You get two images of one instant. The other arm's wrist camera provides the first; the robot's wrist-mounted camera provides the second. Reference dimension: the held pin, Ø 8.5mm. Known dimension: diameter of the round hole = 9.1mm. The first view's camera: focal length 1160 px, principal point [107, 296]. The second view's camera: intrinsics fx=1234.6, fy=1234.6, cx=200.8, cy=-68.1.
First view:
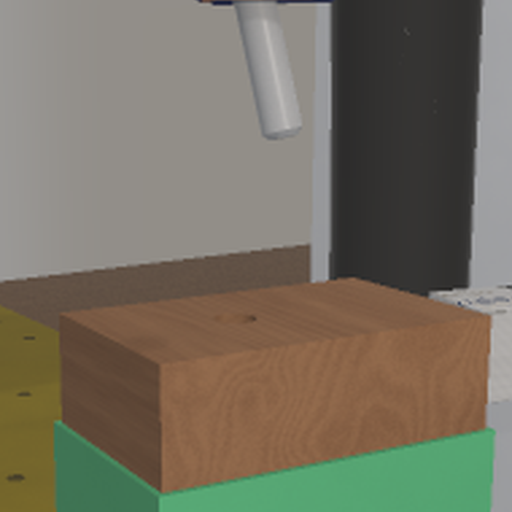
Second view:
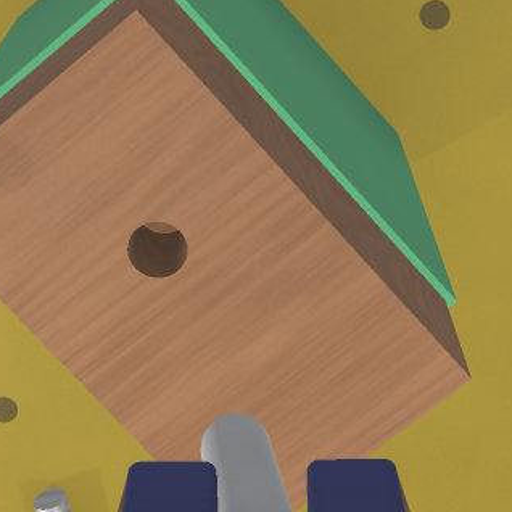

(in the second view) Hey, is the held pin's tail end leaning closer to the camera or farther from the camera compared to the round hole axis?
Closer
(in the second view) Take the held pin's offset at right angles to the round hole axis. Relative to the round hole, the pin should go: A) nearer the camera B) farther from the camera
A
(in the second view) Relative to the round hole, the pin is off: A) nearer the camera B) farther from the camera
B
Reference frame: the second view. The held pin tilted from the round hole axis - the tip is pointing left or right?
Left
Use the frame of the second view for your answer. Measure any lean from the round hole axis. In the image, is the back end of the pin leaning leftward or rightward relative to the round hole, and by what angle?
Rightward, 4°
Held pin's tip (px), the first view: [283, 137]
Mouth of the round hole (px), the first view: [234, 318]
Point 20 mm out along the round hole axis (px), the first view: [235, 222]
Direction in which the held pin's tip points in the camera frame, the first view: [0.21, 0.98, 0.05]
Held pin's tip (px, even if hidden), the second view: [234, 444]
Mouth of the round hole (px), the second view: [157, 249]
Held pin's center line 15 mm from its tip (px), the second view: [247, 496]
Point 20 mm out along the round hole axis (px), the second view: [147, 316]
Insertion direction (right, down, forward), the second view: [0.03, -0.20, 0.98]
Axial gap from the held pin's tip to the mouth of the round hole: 36 mm
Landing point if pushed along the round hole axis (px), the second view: [235, 299]
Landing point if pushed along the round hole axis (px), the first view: [280, 307]
